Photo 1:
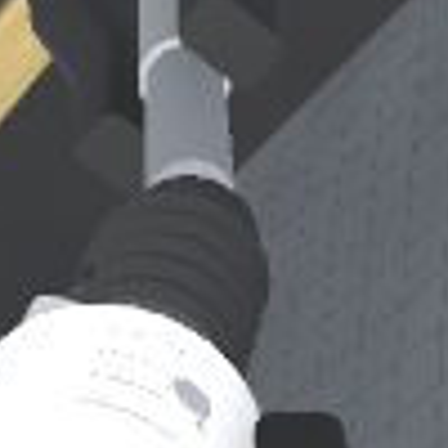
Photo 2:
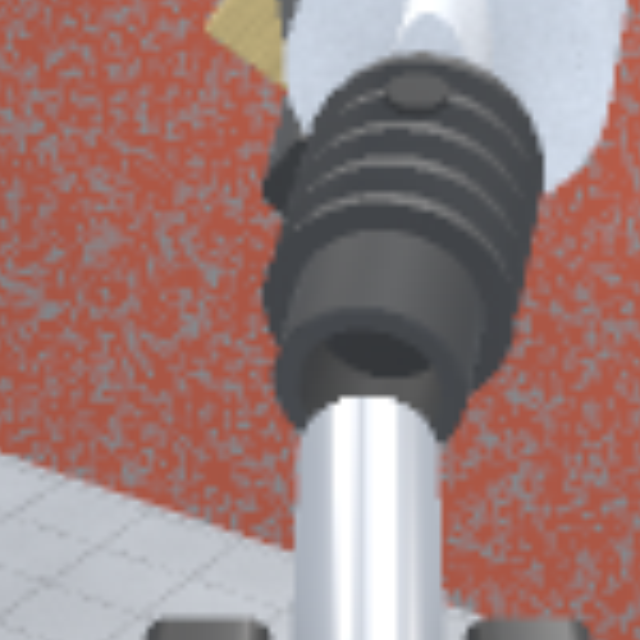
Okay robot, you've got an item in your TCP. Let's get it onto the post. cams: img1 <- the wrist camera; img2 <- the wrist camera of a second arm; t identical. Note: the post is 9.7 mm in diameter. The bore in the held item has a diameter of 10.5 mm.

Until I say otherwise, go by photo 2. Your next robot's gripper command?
Tilt the item's rear end 9° to the left and 7° further from the camera, pivoting on its leading end. Then slide it straight on.
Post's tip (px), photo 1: (191, 201)
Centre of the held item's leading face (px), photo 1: (193, 235)
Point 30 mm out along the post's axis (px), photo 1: (198, 319)
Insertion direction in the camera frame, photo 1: [0.02, -0.44, 0.90]
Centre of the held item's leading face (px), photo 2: (369, 389)
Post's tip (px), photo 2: (368, 456)
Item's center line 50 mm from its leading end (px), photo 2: (459, 30)
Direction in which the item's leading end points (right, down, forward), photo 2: [-0.15, 0.64, -0.75]
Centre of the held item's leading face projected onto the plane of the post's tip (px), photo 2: (369, 456)
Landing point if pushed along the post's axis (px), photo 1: (191, 202)
